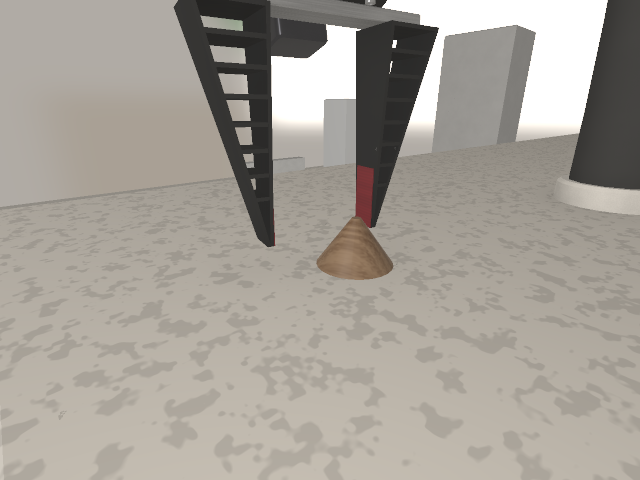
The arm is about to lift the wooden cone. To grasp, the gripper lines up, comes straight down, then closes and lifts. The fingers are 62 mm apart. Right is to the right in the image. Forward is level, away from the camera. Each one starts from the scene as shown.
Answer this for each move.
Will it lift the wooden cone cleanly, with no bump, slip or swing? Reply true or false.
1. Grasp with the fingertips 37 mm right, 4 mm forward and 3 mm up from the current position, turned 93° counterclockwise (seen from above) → false
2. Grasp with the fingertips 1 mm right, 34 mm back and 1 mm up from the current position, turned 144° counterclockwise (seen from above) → false
